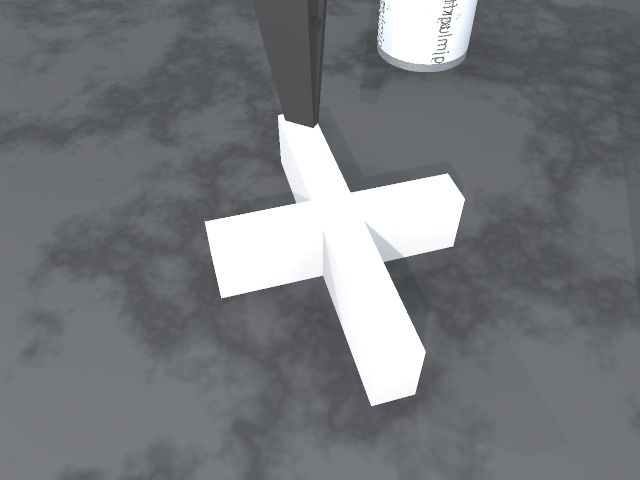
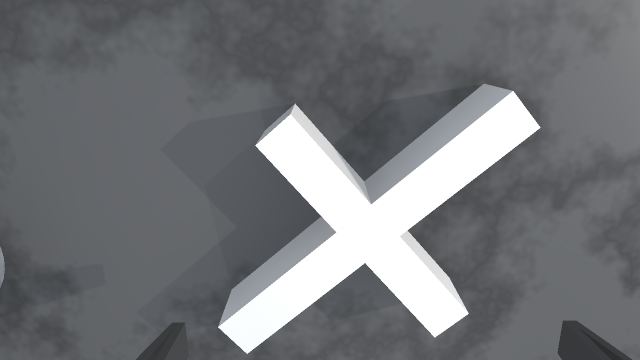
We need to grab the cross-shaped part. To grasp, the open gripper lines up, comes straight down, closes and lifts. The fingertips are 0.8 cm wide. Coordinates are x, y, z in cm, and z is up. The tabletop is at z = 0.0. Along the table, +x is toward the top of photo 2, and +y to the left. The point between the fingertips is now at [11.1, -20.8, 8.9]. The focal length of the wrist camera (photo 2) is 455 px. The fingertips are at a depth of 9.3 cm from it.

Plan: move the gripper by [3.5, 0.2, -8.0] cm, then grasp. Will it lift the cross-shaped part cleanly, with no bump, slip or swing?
No

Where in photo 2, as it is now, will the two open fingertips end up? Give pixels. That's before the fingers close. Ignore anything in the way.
[237, 110] and [454, 108]

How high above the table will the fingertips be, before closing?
0.9 cm

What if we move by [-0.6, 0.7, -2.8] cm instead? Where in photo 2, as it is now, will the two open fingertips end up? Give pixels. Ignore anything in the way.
[192, 293] and [476, 291]

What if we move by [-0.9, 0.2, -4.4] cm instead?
[224, 272] and [475, 271]

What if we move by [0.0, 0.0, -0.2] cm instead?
[190, 332] and [554, 330]

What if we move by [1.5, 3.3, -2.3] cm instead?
[71, 225] and [383, 222]
